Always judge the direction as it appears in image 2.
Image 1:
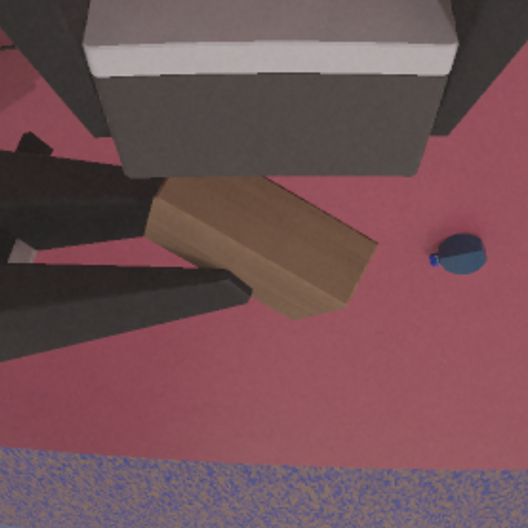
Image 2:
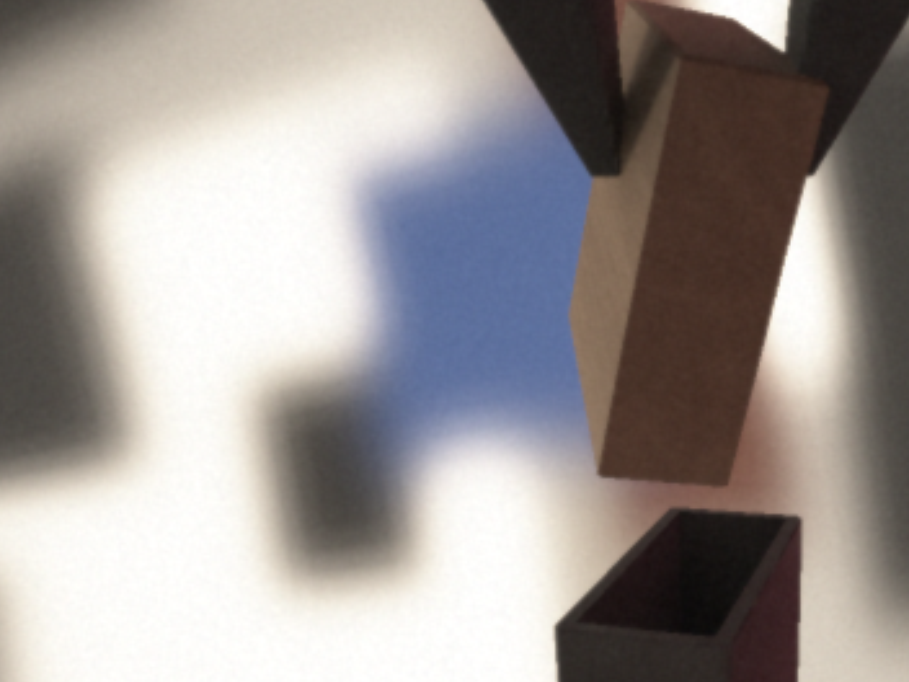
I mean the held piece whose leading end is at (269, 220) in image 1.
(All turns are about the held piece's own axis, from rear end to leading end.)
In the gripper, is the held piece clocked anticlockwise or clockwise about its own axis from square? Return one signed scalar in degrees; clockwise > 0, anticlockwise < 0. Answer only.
-11

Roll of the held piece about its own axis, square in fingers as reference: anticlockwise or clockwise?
anticlockwise
